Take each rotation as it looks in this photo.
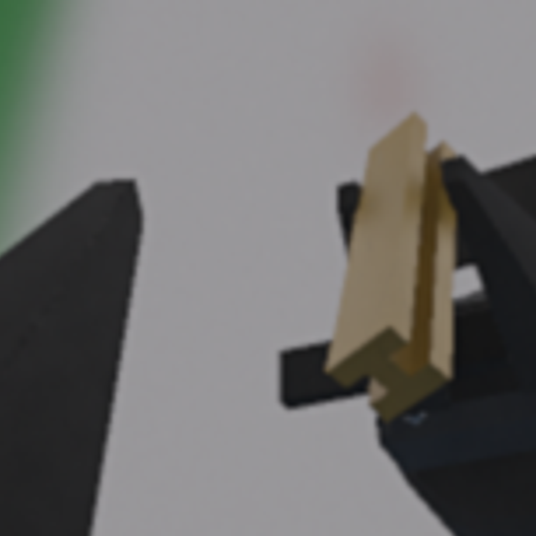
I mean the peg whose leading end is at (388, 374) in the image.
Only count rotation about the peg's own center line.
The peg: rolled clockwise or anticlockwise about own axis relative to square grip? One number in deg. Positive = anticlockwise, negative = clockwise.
+27
